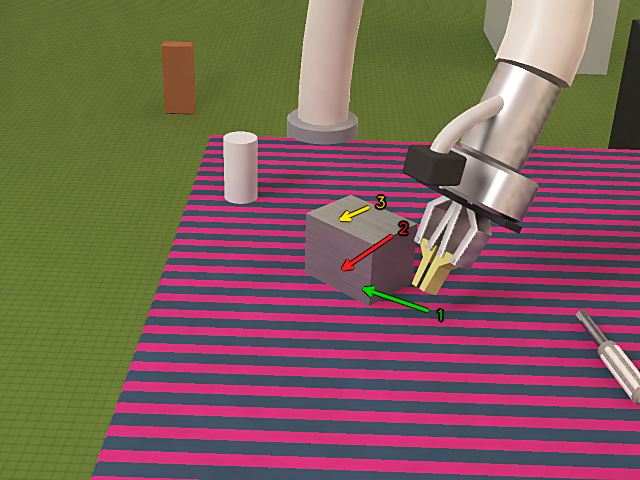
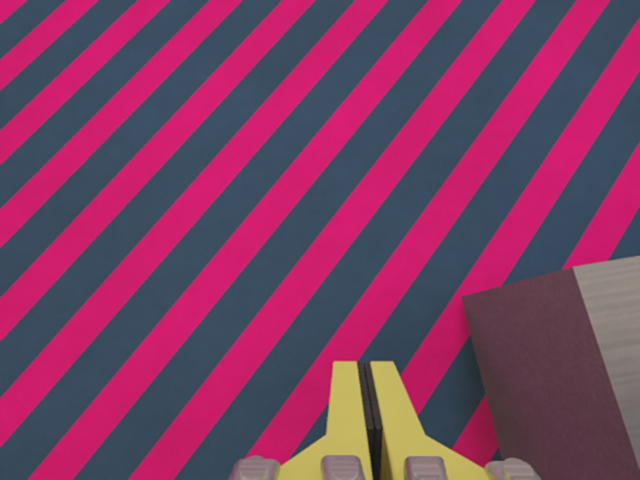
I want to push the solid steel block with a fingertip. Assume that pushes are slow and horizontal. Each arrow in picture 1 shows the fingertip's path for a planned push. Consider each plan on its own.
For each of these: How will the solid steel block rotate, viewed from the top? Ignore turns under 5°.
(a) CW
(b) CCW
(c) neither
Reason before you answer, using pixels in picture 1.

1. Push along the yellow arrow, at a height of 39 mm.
Center of mass: (359, 248)
Path: (368, 207) to (341, 219)
Looking along the push, its line passes 40 mm right of the center of mass.
Pushing on the right turns it counterclockwise.
Answer: b

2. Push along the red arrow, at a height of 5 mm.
Center of mass: (359, 248)
Path: (391, 236) to (343, 268)
Looking along the push, its line passes 15 mm right of the center of mass.
Pushing on the right turns it counterclockwise.
Answer: b
